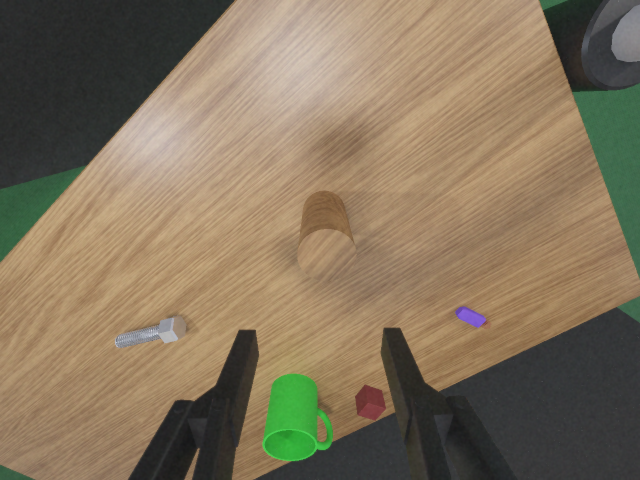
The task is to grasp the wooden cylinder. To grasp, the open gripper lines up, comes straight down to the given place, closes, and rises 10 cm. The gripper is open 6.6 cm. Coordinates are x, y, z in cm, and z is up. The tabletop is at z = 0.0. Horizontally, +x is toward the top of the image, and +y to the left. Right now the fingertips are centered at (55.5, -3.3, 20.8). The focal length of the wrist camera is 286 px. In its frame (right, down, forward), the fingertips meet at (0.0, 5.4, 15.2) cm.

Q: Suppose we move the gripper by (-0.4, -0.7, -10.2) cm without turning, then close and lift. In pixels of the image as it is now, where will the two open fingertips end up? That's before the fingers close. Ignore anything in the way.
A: (288, 256) and (365, 255)

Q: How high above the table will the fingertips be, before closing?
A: 10.7 cm

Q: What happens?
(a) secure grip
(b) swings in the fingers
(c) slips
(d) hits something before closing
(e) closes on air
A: a

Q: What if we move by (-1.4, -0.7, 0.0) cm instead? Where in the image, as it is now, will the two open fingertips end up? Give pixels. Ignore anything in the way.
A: (272, 361) and (392, 360)

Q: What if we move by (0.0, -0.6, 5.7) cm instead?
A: (244, 466) and (431, 463)

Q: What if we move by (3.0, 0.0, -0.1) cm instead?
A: (252, 296) and (387, 294)

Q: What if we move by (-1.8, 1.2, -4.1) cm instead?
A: (253, 316) and (349, 315)
